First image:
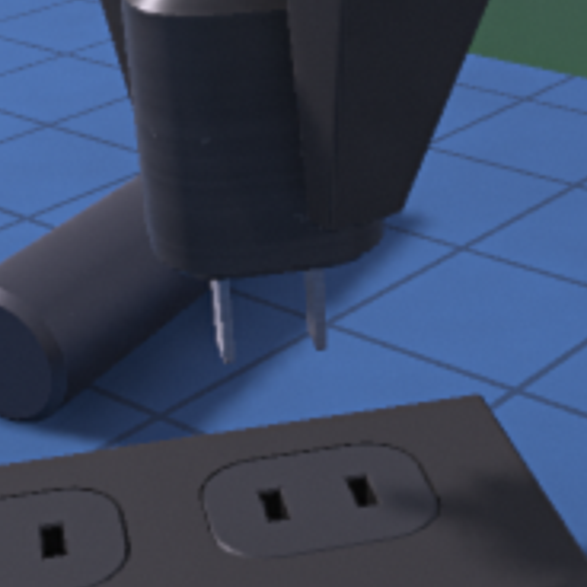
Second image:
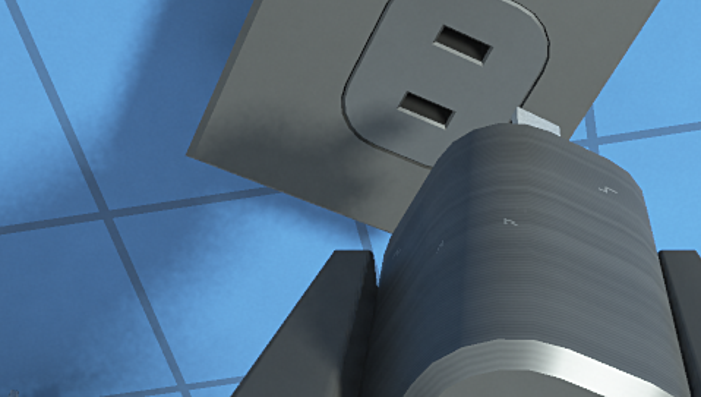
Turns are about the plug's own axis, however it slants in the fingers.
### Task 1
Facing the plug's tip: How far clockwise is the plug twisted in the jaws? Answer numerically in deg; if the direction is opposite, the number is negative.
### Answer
-29.0
